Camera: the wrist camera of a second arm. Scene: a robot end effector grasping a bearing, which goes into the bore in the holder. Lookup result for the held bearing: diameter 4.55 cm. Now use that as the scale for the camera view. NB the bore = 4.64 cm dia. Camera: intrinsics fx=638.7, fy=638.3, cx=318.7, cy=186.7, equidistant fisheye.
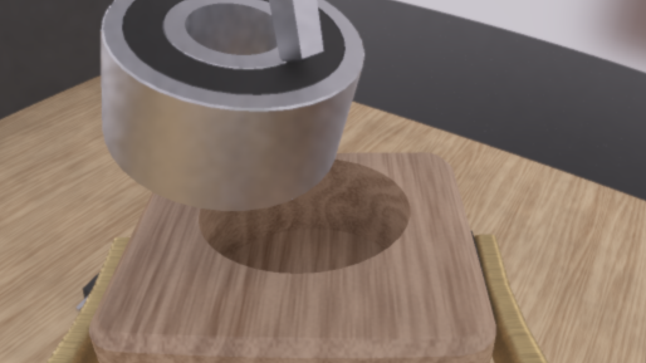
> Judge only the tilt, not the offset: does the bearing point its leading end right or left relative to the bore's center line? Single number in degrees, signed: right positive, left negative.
-12

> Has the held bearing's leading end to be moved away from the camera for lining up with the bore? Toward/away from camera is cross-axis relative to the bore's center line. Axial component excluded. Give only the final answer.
yes

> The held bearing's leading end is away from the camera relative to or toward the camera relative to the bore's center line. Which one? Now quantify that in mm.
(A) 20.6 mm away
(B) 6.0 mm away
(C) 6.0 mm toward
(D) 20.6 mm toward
C

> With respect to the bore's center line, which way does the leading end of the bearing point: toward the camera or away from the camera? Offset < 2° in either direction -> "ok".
away

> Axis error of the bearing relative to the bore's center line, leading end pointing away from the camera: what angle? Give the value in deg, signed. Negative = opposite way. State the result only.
+15

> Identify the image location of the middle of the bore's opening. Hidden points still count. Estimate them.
[304, 207]

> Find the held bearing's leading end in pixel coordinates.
[221, 123]

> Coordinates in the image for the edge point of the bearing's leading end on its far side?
[226, 58]

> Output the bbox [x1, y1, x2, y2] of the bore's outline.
[198, 158, 410, 272]

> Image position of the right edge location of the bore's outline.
[407, 198]

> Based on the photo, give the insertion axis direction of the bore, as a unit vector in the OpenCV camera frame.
[0.03, 0.86, 0.51]

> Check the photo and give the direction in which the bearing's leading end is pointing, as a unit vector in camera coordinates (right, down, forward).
[-0.20, 0.70, 0.68]

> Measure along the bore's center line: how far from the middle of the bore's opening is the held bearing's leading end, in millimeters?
24.4 mm

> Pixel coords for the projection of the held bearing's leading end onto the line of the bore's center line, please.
[298, 104]

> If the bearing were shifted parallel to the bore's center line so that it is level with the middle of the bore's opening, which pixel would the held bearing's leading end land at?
[234, 229]

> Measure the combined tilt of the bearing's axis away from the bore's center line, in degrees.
19°
